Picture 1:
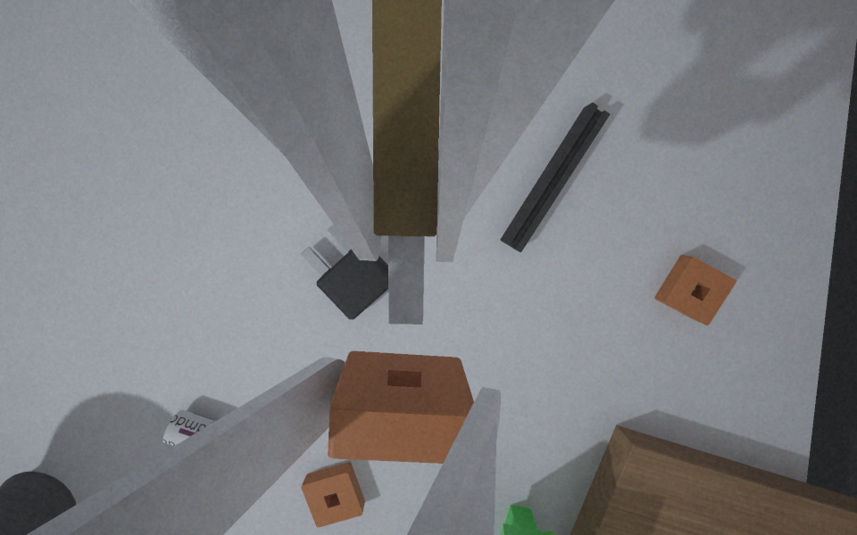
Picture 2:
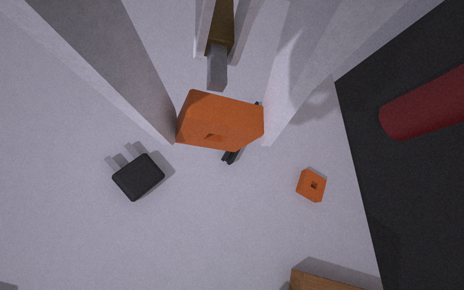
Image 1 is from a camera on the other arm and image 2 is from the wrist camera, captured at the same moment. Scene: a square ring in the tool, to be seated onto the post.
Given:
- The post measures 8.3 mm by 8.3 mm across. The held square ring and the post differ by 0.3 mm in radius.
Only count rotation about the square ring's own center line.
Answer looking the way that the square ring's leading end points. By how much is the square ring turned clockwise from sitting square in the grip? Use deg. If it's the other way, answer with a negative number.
22

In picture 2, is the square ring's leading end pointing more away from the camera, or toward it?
away

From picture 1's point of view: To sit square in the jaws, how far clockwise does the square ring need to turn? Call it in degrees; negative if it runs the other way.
22

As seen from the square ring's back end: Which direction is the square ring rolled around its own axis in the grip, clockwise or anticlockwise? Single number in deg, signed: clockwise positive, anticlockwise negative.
22

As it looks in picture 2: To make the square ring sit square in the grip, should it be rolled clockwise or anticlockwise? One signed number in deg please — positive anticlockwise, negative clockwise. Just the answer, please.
22
